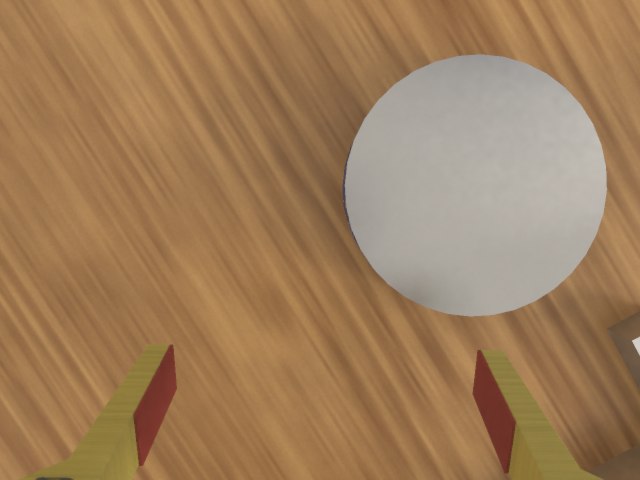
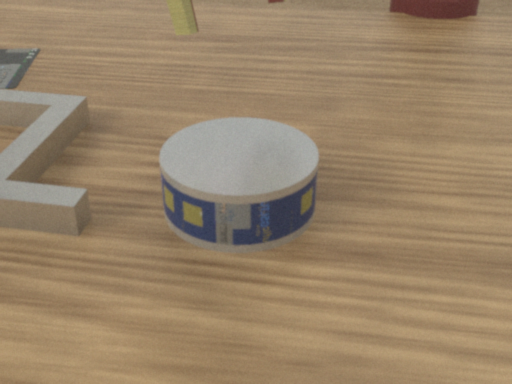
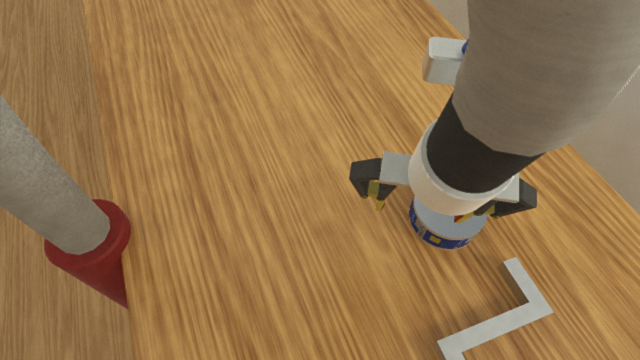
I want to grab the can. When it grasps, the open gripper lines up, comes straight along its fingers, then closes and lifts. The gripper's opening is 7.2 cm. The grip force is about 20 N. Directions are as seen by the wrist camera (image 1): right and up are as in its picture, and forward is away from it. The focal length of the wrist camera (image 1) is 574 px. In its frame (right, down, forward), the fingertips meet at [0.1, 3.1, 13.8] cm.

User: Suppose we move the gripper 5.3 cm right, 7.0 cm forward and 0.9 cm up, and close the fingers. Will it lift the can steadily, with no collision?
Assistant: No.
